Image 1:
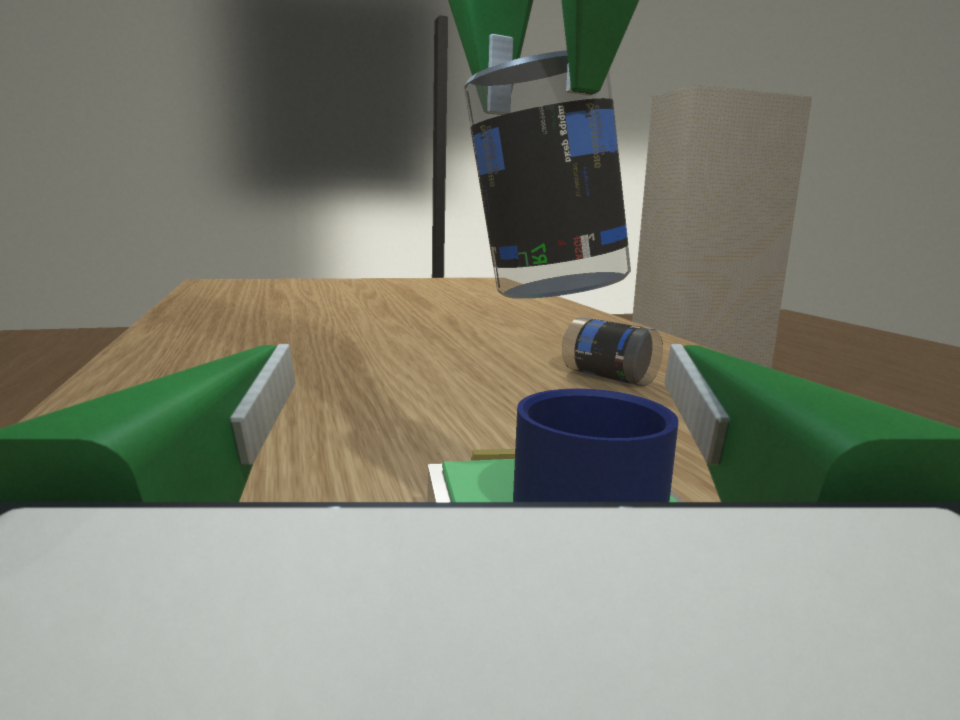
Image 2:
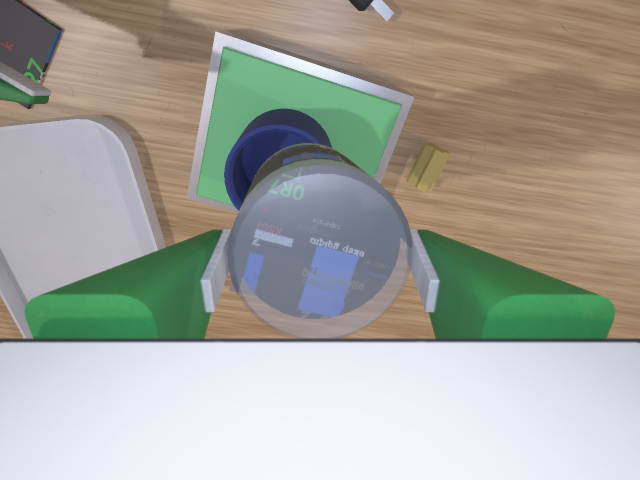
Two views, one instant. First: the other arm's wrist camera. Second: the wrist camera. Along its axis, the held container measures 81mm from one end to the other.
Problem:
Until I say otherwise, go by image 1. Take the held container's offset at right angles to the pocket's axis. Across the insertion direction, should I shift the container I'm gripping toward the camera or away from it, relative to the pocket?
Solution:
I should shift it toward the camera.

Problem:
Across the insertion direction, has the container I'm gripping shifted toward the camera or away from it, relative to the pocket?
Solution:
It has shifted away from the camera.

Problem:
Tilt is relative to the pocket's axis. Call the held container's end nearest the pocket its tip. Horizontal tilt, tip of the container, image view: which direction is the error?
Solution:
Right

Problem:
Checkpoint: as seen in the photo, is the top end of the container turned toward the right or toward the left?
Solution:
left

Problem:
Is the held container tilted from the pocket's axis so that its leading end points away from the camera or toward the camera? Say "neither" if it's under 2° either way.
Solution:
Away

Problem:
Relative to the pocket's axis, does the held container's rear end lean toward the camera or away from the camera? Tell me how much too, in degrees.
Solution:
2.7° toward

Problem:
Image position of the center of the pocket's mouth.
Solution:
(596, 411)

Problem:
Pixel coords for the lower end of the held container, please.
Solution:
(563, 284)

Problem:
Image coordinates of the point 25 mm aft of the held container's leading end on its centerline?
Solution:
(555, 221)

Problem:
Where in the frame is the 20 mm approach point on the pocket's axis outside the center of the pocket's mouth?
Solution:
(599, 363)

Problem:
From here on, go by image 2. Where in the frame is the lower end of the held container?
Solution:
(307, 201)

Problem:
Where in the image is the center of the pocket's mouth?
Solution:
(279, 180)

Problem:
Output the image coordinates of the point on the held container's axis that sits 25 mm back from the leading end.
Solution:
(311, 214)

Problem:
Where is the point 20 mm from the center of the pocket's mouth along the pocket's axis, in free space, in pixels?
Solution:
(276, 193)

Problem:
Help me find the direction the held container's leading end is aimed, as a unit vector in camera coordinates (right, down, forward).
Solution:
[-0.08, -0.29, 0.95]

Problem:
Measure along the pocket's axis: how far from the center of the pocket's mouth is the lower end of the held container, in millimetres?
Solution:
49 mm

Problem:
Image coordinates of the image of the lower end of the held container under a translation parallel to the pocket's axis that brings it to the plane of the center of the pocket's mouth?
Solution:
(310, 168)

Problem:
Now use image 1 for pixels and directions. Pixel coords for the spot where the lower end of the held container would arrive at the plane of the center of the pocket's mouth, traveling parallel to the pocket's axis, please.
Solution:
(556, 400)

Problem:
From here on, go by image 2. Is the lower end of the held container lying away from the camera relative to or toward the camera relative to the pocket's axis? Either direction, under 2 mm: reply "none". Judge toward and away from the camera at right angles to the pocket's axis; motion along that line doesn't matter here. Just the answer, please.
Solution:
Toward

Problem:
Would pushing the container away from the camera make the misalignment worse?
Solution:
No
